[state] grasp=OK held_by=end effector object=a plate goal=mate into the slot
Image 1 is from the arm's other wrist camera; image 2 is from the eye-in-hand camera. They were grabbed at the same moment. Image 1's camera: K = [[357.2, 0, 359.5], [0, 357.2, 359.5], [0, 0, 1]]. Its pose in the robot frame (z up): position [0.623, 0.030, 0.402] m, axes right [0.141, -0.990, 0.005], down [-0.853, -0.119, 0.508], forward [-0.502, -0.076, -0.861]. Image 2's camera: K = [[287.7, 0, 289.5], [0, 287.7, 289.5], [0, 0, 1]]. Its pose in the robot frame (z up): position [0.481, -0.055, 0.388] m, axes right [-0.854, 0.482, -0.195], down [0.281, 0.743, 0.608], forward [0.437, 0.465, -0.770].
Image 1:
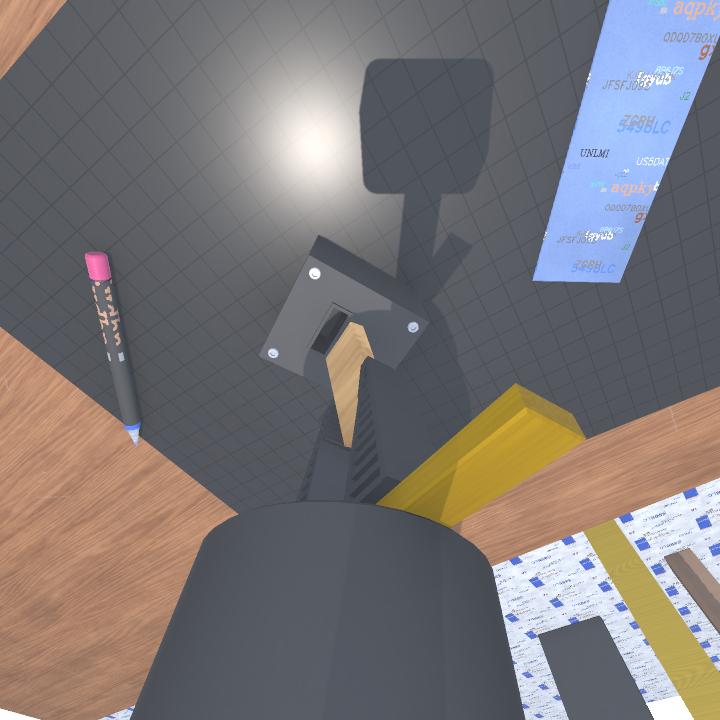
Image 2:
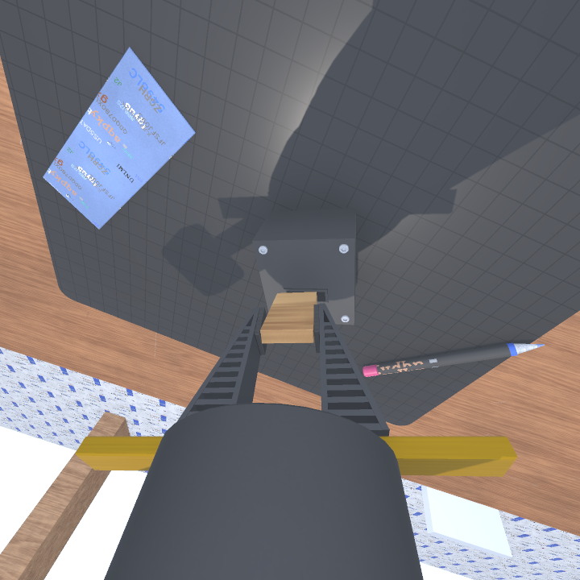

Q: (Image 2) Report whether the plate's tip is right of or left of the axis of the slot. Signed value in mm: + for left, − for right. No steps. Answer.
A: +4.7

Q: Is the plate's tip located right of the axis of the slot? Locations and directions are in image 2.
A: No

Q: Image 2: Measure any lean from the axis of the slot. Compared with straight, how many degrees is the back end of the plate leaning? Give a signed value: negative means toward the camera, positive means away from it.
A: -19°

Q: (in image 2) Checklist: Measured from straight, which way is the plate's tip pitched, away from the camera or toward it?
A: The tip is pitched 19° away from the camera.

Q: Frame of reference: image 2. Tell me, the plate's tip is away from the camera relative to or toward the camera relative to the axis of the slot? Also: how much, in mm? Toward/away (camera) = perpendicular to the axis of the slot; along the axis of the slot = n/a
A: Toward, 5.2 mm

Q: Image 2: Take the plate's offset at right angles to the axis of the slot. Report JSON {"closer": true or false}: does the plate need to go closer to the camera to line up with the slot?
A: {"closer": false}

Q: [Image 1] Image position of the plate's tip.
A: (343, 342)

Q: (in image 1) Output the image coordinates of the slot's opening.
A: (329, 332)

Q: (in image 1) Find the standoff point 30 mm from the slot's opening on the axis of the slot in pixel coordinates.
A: (323, 366)

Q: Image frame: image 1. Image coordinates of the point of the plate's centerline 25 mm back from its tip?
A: (355, 384)

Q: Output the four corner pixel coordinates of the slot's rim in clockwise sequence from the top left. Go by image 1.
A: (333, 307), (348, 315), (324, 355), (310, 348)

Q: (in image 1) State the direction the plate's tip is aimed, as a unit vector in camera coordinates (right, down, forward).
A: [-0.21, -0.69, 0.69]

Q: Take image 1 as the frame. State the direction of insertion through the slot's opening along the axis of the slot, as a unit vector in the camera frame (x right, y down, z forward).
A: [0.00, -0.51, 0.86]

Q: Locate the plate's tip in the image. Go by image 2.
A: (297, 297)

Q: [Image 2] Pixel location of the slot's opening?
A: (305, 296)

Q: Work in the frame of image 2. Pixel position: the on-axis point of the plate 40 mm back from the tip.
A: (288, 330)

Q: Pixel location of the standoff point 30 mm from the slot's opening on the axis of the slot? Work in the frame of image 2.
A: (297, 332)

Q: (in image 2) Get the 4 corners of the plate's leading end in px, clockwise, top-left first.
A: (277, 293), (316, 291), (317, 301), (278, 303)

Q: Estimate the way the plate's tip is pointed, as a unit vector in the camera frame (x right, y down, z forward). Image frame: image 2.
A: [0.12, -0.33, 0.94]

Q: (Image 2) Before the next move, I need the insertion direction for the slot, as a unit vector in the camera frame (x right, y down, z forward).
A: [0.19, -0.61, 0.77]

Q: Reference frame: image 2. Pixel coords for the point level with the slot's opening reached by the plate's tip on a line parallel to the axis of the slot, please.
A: (299, 288)

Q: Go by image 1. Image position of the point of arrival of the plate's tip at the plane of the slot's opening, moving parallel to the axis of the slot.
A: (344, 333)

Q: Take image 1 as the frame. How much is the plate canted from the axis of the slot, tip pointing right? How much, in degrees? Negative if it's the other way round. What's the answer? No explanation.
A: -14

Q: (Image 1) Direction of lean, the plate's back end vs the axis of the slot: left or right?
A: Right
